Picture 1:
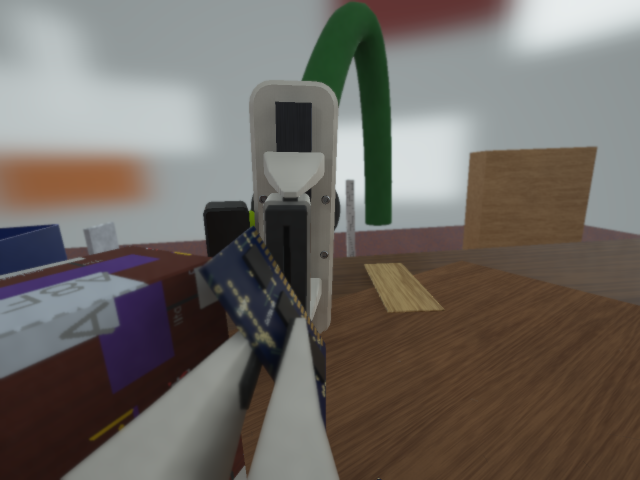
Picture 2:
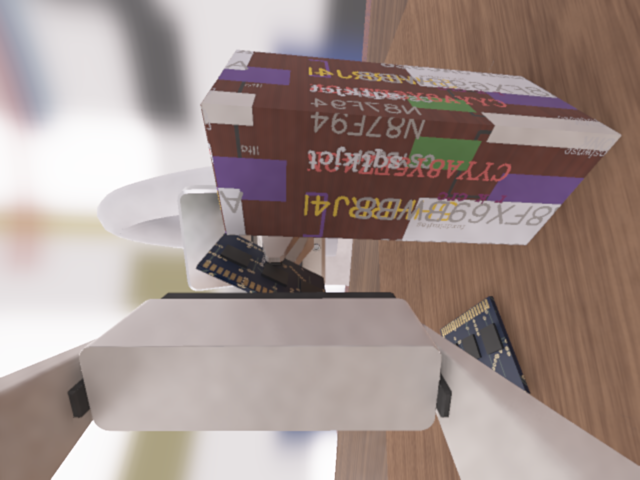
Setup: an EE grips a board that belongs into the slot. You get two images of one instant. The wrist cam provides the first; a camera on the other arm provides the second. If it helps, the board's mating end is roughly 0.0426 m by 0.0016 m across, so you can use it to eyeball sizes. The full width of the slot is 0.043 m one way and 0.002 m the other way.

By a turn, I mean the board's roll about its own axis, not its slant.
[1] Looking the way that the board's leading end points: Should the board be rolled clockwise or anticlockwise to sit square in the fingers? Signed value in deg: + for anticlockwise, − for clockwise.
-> -29
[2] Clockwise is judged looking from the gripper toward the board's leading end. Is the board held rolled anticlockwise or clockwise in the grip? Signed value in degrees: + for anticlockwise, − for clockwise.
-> +29
